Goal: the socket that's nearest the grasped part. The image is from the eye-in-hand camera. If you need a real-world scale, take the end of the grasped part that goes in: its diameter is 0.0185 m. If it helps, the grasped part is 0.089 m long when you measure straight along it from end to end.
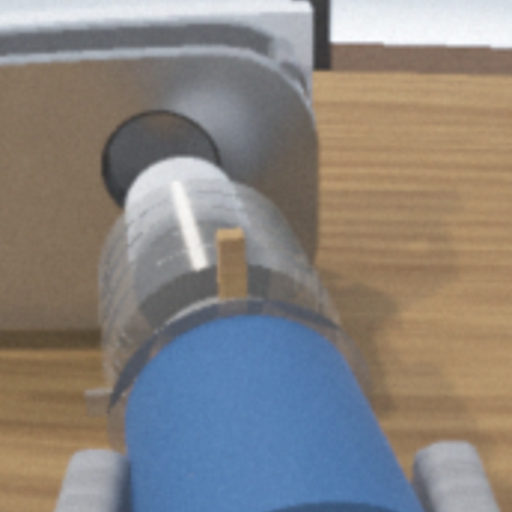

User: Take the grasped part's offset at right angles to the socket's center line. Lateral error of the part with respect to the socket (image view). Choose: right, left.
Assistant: Right
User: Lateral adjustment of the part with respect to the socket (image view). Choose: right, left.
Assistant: Left
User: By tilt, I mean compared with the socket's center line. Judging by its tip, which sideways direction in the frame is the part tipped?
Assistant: Left
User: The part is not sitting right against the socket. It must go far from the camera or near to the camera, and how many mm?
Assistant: Near to the camera, by 3.1 mm.
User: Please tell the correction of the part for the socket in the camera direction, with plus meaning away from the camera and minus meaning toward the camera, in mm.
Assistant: -3.1 mm
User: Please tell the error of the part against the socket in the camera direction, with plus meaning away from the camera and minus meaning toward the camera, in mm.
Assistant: +3.1 mm
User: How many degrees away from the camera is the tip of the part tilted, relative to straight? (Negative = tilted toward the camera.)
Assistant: 4°
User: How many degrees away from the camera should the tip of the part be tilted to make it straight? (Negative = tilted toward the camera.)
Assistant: -4°
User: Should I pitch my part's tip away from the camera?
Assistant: No.
